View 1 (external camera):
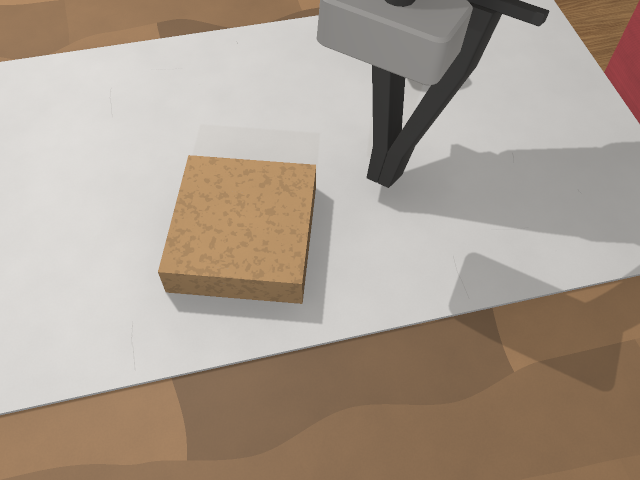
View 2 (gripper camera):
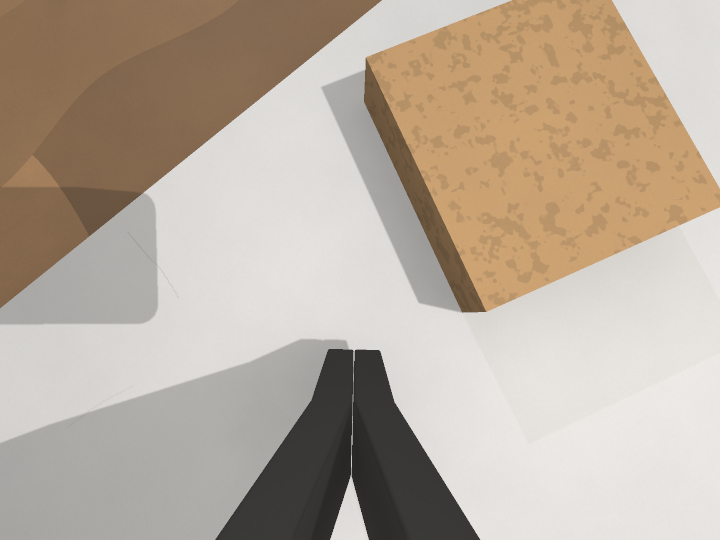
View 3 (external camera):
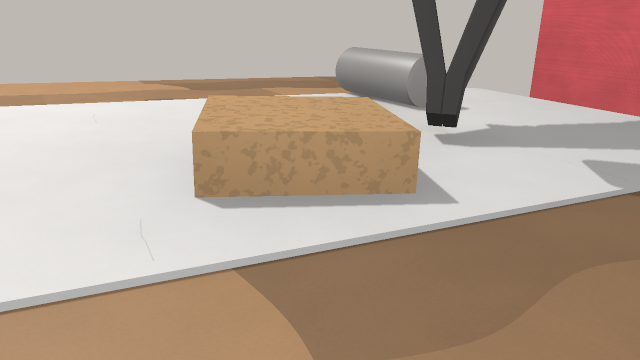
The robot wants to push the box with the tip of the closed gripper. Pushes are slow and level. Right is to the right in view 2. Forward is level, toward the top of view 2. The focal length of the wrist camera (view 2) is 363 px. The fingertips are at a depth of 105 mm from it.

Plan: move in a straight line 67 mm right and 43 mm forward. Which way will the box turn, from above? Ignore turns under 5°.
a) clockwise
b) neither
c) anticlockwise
c

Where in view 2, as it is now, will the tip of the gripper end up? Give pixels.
[570, 239]

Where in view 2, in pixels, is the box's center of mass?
[525, 146]

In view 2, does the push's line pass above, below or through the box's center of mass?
Below it

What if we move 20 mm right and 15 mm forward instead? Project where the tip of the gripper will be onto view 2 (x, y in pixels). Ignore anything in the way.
[421, 332]

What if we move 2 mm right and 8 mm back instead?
[359, 415]

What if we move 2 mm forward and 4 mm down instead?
[353, 377]
